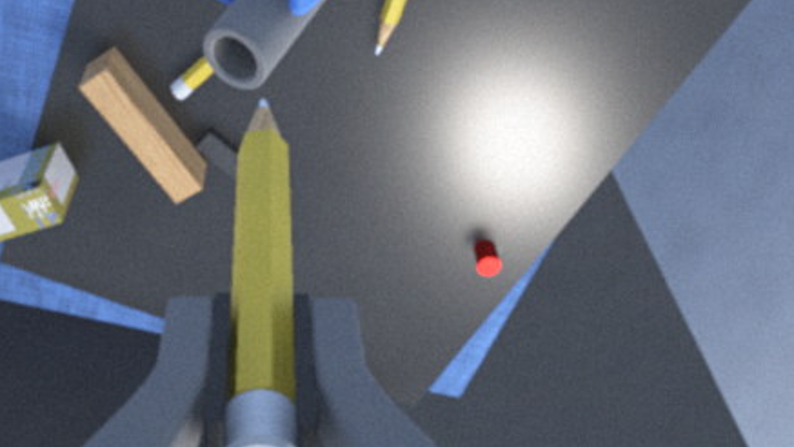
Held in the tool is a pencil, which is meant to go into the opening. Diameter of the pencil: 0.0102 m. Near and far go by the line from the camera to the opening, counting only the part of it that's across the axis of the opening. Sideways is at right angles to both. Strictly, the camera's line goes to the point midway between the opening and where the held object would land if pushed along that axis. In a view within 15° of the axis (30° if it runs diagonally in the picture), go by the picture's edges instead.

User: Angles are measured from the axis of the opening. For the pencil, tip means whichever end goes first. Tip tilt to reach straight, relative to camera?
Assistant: 26.9° toward the camera.

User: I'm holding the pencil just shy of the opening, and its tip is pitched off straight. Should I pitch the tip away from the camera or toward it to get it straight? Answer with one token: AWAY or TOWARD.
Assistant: TOWARD

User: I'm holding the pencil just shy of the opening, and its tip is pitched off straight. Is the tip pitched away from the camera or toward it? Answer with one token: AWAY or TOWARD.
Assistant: AWAY

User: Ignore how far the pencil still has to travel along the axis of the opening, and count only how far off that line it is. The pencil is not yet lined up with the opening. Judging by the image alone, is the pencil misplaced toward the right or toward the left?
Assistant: Toward the right

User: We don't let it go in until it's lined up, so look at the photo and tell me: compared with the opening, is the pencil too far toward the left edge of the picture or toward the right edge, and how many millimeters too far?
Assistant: Toward the right edge, 10 mm

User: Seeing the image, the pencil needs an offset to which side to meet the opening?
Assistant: The left

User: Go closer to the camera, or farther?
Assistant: Farther.

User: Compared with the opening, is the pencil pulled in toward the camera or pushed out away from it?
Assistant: Pulled in

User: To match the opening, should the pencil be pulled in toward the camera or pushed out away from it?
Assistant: Pushed out

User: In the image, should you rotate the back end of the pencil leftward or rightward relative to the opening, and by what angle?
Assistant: Leftward, 15.8°

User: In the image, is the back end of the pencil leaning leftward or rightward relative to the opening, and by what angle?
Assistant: Rightward, 15.8°

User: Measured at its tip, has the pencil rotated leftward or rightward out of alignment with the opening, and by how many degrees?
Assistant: Leftward, 15.8°
